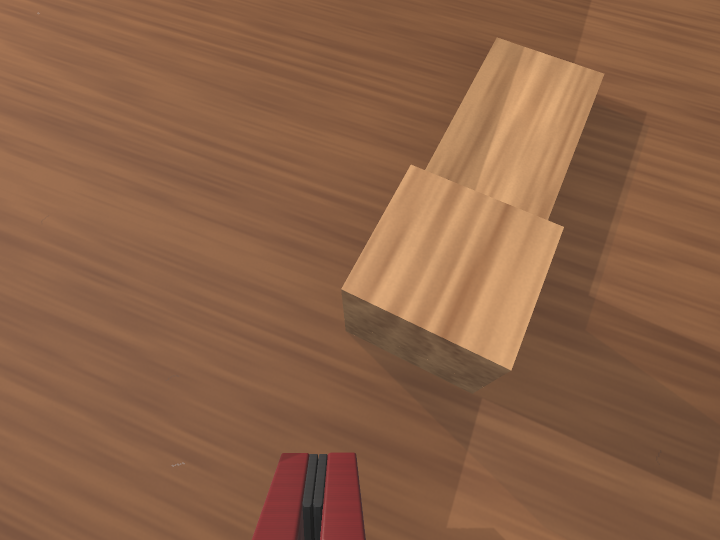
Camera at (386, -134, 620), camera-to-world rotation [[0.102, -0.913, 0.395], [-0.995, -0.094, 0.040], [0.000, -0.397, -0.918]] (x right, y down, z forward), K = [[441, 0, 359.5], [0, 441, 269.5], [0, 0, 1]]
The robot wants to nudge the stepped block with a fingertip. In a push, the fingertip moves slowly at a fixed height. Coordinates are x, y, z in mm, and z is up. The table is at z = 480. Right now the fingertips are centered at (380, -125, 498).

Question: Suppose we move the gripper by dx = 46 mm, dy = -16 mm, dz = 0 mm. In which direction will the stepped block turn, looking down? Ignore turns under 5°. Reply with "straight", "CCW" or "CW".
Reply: straight
